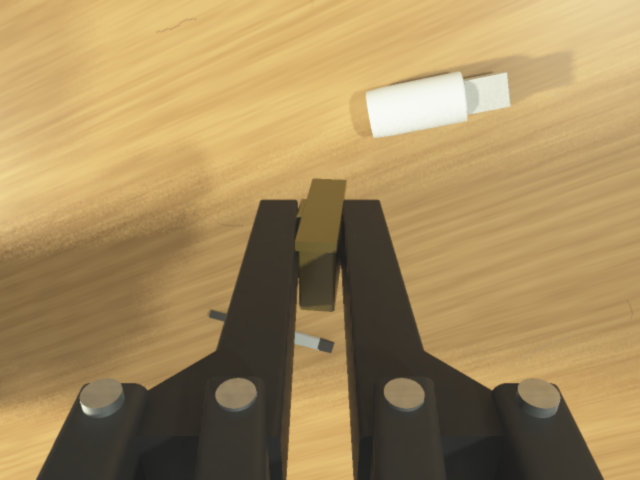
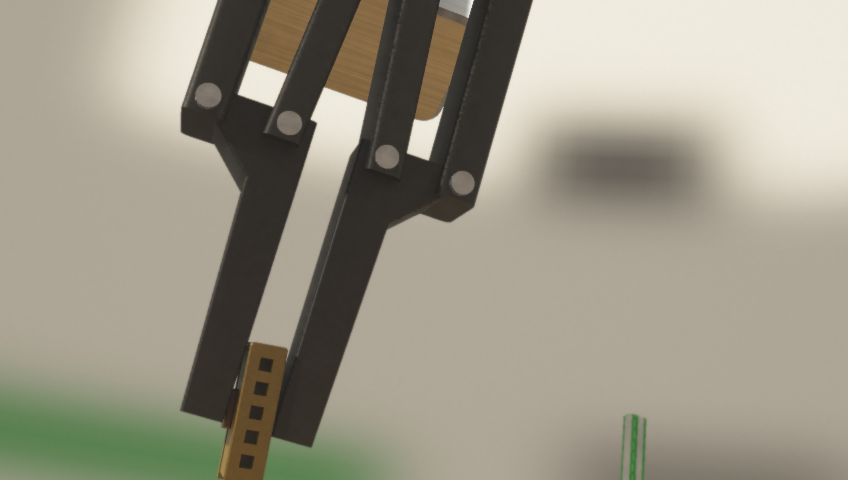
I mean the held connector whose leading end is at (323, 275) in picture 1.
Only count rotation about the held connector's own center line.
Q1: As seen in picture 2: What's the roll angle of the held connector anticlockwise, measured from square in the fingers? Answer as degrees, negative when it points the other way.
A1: 6
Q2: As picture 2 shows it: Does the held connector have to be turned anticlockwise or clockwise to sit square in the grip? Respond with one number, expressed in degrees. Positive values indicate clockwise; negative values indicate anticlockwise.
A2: 6
